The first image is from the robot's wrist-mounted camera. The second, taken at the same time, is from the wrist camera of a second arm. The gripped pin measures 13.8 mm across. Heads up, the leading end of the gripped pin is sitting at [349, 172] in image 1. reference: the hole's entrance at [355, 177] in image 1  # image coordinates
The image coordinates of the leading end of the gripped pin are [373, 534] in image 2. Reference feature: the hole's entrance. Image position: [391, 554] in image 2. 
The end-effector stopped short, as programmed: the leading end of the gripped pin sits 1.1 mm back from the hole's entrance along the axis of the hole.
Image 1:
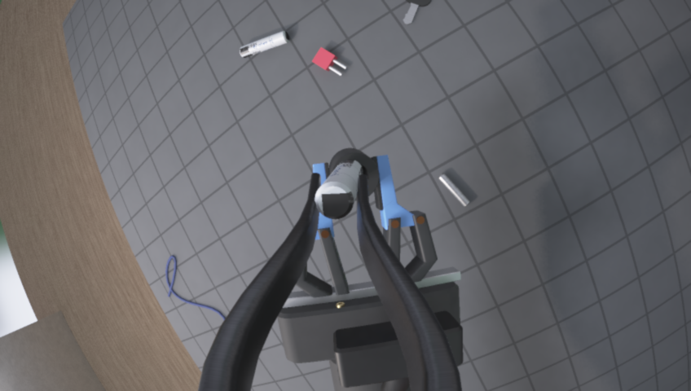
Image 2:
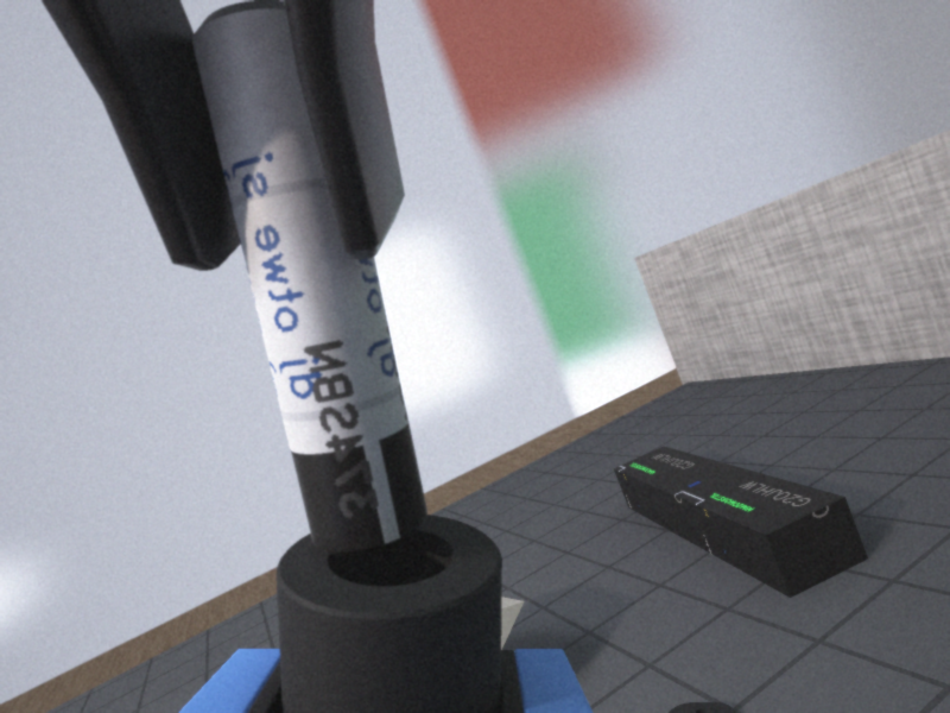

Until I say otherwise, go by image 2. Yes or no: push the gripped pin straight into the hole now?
No. Swing the gripped pin's rear end 11° right, pivoting on its tip. Move the gripped pin 2.1 mm right and 3.4 mm closer to the camera. Then guide it straight in.
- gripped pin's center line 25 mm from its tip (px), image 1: [344, 182]
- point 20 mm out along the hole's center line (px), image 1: [359, 184]
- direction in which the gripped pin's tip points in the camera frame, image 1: [0.11, -0.24, 0.96]
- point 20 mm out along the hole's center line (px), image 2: [387, 383]
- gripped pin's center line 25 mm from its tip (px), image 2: [326, 328]
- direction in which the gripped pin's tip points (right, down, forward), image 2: [0.18, 0.97, 0.16]
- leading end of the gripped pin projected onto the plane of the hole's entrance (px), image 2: [373, 543]
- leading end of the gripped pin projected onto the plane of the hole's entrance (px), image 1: [349, 171]
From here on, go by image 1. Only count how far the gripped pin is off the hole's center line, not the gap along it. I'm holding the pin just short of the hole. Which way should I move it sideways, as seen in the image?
Right.
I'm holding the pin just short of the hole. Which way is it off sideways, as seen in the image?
Left.
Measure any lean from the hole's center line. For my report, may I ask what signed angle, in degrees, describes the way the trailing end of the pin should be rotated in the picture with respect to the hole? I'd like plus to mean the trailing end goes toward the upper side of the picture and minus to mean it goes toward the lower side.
+2°
